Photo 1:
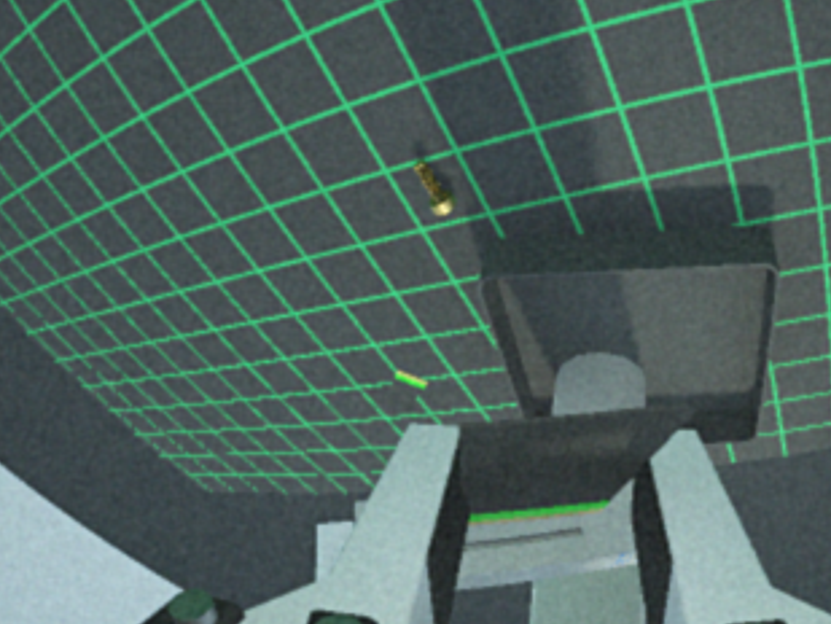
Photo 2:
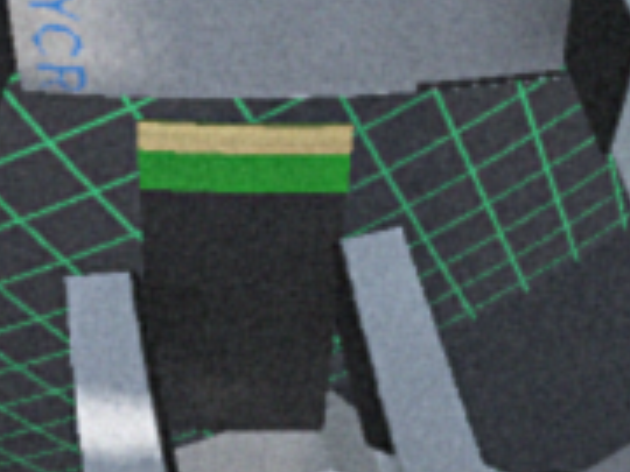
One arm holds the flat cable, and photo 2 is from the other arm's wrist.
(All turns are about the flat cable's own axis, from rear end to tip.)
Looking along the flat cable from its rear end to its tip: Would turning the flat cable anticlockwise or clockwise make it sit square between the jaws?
Clockwise
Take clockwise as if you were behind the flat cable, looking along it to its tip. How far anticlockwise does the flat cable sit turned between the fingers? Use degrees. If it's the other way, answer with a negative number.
9
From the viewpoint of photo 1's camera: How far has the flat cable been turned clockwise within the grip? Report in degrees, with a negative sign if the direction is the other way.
-9
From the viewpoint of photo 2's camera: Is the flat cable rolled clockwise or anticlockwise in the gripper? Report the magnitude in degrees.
9° clockwise
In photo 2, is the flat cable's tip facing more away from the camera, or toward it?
Toward
